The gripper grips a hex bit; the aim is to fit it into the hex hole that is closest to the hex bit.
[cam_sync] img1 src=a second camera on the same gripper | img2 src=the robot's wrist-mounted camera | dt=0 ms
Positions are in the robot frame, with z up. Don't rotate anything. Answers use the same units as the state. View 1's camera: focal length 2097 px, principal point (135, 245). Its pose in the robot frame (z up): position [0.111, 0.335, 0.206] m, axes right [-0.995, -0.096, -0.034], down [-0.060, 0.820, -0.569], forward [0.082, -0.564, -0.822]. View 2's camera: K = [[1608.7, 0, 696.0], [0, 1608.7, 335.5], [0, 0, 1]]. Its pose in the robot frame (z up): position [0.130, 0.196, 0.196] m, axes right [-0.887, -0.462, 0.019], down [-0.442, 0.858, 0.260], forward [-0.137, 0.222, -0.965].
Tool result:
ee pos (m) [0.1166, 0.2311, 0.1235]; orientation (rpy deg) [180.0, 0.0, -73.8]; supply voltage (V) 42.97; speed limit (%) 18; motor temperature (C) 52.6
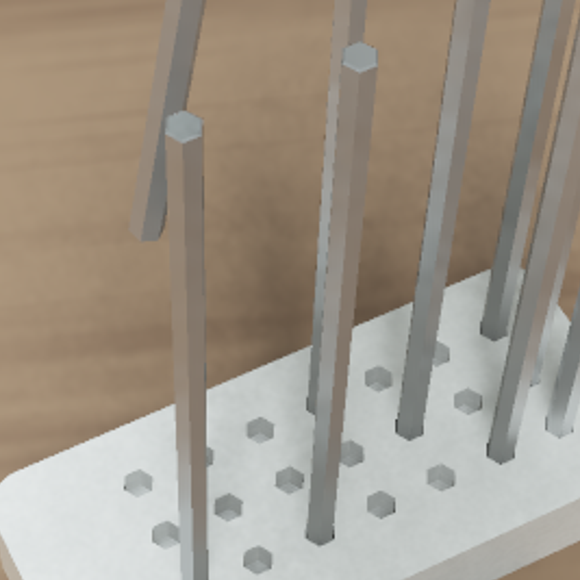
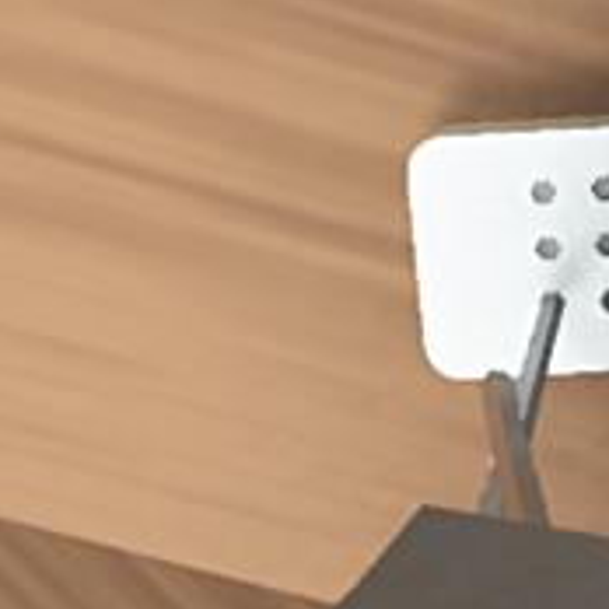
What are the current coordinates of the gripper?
[0.1166, 0.2311, 0.1235]
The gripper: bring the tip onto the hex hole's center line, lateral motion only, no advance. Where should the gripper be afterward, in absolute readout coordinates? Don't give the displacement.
[0.1162, 0.2310, 0.1235]
